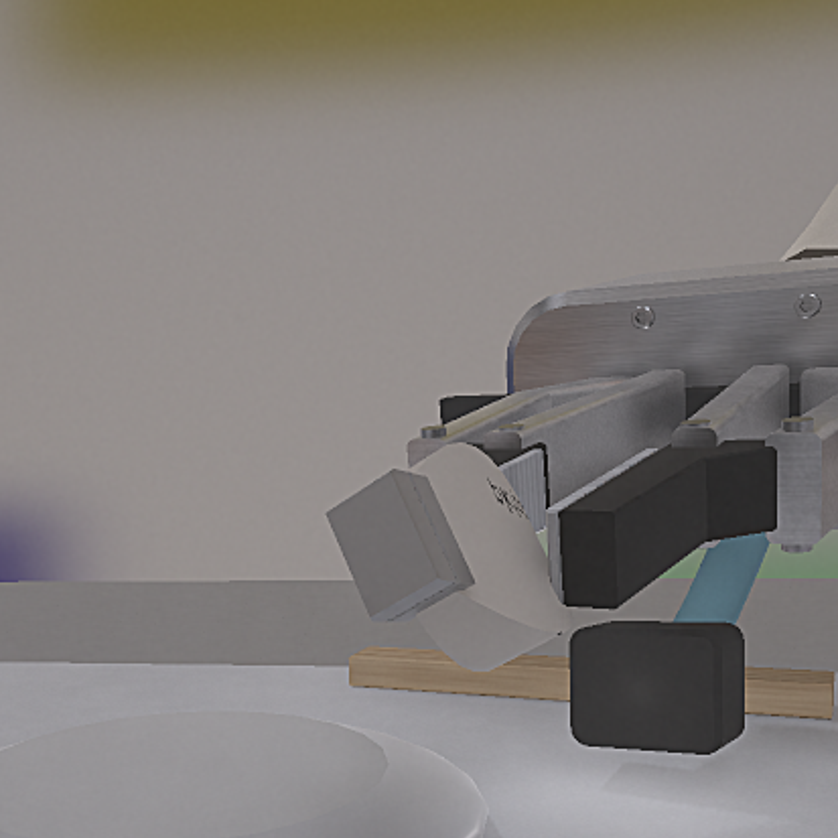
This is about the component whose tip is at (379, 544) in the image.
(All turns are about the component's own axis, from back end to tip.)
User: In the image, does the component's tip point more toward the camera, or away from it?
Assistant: toward
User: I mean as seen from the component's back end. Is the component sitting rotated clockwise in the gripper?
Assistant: yes
